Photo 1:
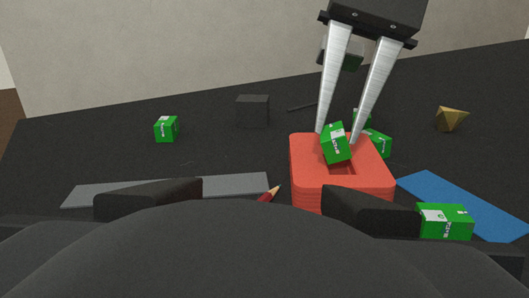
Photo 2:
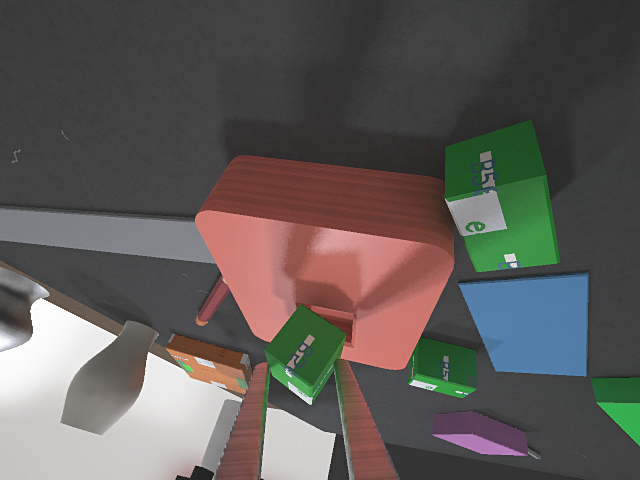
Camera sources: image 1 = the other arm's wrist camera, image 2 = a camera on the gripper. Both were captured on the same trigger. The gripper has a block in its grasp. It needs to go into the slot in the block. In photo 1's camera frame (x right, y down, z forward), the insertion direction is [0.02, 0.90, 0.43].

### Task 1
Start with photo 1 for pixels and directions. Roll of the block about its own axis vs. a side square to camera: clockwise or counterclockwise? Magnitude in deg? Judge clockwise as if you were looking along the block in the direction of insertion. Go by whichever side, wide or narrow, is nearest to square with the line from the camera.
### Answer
4 degrees clockwise
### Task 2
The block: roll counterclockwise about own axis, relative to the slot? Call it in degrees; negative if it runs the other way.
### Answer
-5
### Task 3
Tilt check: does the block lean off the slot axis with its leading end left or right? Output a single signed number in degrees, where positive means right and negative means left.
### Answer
20
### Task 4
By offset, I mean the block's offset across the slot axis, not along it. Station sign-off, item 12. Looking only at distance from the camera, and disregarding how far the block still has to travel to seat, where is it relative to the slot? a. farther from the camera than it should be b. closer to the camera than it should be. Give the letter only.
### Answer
a
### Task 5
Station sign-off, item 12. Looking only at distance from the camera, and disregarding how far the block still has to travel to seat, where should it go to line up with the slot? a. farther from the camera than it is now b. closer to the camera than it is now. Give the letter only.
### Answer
b
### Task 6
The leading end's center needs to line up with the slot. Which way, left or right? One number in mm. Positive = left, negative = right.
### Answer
-2
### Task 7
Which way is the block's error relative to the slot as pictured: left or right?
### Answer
Left
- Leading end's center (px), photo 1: (338, 153)
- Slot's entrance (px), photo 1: (340, 163)
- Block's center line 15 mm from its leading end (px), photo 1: (333, 138)
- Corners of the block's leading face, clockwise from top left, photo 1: (327, 148), (347, 142), (351, 158), (329, 164)
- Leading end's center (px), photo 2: (322, 333)
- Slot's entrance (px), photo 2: (327, 327)
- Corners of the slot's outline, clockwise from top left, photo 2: (299, 304), (352, 315), (350, 346), (306, 336)
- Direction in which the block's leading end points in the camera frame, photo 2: [0.57, -0.65, 0.50]
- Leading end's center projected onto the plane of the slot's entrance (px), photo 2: (326, 319)
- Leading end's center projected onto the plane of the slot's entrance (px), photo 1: (338, 159)
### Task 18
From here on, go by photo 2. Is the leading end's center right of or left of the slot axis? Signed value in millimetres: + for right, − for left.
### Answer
-1
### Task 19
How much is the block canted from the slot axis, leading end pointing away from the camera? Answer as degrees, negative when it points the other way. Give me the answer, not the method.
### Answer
-2
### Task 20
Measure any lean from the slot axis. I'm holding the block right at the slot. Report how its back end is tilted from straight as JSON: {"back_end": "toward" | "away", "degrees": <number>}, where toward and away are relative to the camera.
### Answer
{"back_end": "away", "degrees": 2}
